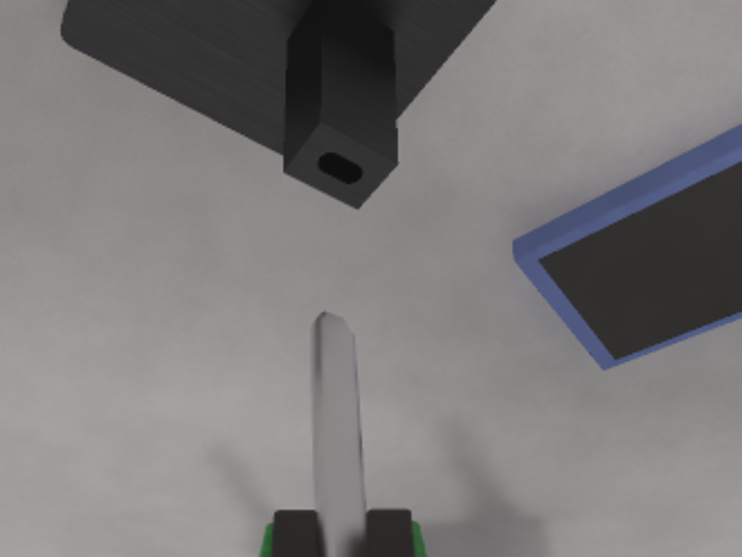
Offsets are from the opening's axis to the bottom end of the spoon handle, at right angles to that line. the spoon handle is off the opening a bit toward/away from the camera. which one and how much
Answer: toward, 2 mm

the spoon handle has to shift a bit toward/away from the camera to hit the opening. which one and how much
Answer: away, 2 mm

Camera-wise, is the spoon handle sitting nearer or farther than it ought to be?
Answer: nearer

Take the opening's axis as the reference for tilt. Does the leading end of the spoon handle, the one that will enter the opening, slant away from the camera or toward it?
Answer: away

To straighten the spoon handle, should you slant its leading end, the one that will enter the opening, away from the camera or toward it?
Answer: toward

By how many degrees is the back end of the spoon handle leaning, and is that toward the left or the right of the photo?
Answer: 2°, toward the right.

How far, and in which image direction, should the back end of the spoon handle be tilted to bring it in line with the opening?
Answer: 2° to the left

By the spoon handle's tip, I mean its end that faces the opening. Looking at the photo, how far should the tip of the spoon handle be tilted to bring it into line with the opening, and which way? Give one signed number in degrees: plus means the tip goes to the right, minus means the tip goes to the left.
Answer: 2°

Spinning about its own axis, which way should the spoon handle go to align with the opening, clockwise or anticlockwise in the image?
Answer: It should go clockwise.

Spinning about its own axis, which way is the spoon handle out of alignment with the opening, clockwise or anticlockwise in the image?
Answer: It's out anticlockwise.

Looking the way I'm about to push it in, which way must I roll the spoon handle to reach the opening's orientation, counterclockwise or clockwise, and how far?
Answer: Clockwise, 6°.

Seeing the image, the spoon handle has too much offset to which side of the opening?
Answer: The left

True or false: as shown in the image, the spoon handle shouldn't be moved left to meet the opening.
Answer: True
